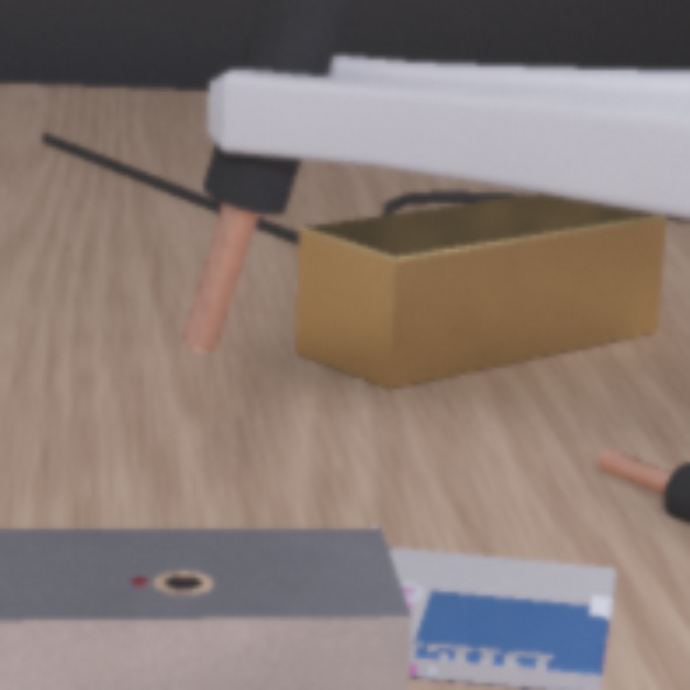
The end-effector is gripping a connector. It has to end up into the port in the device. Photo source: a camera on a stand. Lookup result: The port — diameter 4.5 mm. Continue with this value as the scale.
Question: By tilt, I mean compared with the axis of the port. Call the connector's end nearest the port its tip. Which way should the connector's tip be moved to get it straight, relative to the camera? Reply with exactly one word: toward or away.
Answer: toward
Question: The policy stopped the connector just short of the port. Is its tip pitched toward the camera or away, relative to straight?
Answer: Its tip is pitched away from the camera.
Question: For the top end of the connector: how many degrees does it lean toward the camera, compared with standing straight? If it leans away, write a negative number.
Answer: +4°
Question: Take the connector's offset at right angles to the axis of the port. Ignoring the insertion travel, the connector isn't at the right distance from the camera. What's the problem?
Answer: It's too close to the camera.
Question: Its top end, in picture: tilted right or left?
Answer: right
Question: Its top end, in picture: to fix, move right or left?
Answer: left
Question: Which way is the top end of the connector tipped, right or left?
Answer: It's tipped right.
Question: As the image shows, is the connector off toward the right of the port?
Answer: Yes
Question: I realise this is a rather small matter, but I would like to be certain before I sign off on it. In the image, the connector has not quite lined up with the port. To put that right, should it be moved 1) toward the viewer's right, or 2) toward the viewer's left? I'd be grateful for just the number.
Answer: 2
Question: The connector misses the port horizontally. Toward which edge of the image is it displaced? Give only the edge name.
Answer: right
